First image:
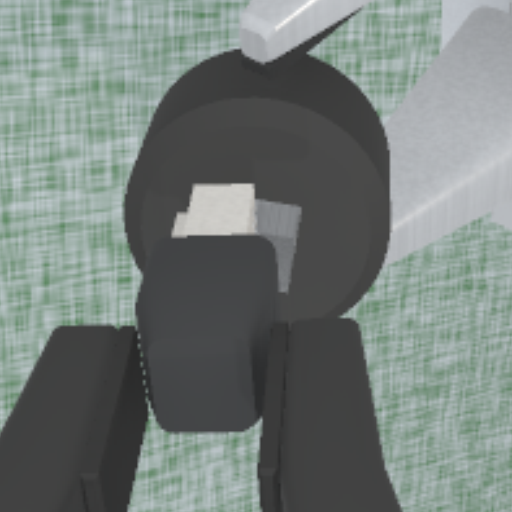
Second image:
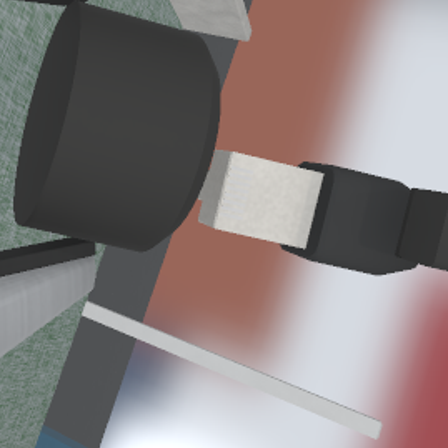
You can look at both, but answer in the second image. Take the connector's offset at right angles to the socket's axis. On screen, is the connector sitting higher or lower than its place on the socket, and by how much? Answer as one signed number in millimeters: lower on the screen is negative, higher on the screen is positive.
-6 mm
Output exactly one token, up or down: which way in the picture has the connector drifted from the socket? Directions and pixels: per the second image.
down
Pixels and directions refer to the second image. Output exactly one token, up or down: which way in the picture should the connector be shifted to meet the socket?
up
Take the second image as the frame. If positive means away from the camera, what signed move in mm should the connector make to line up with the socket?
-3 mm
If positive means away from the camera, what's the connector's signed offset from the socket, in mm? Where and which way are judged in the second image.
+3 mm
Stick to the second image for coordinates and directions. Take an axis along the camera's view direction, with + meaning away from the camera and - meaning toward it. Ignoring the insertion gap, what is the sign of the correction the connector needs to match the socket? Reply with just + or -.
-
